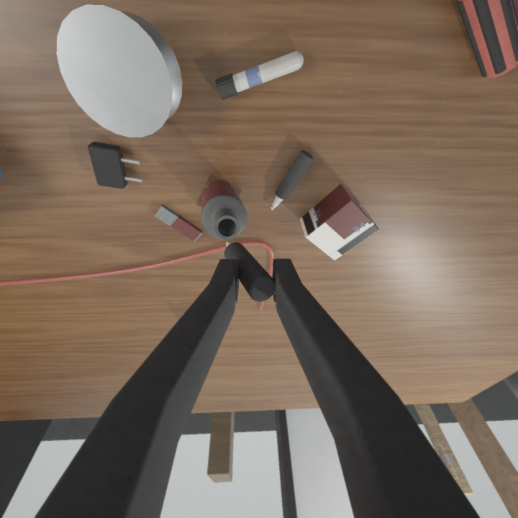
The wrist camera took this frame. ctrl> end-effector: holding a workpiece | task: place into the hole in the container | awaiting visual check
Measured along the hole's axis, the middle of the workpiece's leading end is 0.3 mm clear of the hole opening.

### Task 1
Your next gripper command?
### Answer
Tilt the workpiece's back end 10.5° left, pivoting on its tip. Shift the workpiece 2.6 mm right and 11.6 mm closer to the camera. Then slide it straight in.
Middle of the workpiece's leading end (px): (227, 242)
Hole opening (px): (227, 227)
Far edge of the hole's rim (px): (229, 236)
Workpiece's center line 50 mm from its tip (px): (249, 272)
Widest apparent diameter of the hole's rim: 19 px
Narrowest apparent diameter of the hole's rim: 18 px
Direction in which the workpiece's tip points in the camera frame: [-0.37, -0.40, 0.84]
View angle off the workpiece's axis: 25.4°
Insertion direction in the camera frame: [-0.20, -0.44, 0.88]
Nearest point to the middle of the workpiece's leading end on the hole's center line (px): (227, 227)
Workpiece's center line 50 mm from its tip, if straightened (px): (234, 275)
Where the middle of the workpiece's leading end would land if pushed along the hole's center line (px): (227, 242)
